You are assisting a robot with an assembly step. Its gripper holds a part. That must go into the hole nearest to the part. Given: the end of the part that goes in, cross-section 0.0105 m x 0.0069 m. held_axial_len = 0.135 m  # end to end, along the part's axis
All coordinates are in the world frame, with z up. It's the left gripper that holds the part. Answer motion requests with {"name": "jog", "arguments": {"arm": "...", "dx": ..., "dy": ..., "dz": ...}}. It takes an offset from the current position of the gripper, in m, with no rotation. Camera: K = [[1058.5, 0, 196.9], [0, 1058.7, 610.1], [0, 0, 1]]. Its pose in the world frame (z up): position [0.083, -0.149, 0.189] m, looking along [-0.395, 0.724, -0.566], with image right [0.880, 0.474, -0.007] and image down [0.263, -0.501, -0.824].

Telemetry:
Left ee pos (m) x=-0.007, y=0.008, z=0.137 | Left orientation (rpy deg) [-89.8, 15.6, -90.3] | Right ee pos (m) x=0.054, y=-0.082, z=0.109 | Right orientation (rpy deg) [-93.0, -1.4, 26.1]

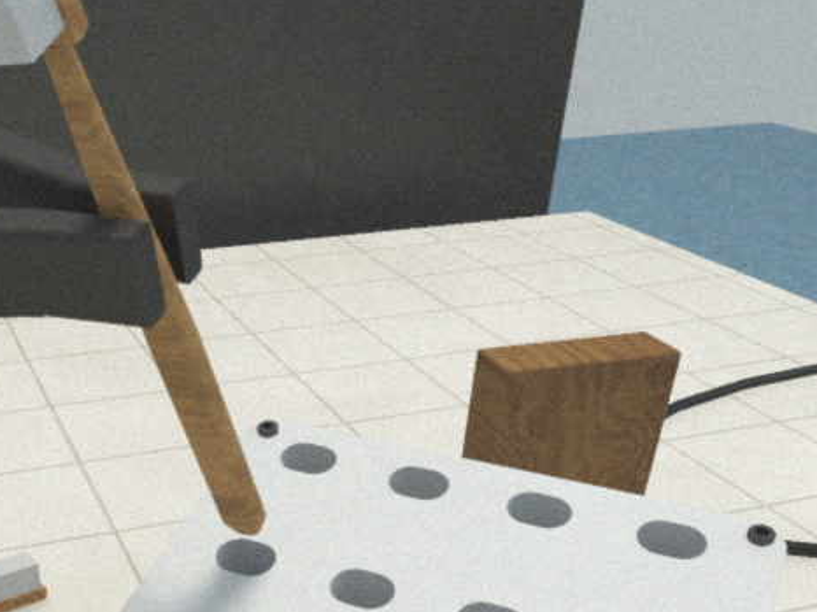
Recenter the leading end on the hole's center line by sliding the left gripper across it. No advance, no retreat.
{"name": "jog", "arguments": {"arm": "left", "dx": -0.001, "dy": -0.002, "dz": 0.000}}
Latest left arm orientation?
[-89.8, 15.6, -90.3]
